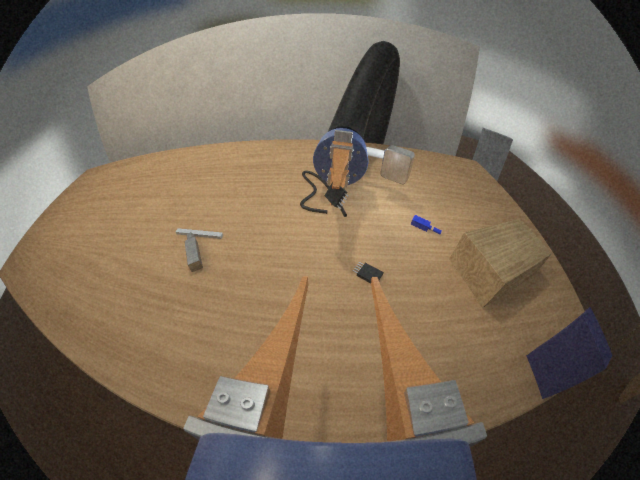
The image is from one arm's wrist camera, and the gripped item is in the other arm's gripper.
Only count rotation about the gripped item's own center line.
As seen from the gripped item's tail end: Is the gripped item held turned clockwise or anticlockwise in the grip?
anticlockwise

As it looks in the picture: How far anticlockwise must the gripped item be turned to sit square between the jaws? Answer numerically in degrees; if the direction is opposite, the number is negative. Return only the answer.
30

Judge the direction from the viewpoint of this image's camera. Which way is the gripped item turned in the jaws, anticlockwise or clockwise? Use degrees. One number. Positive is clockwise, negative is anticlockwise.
30
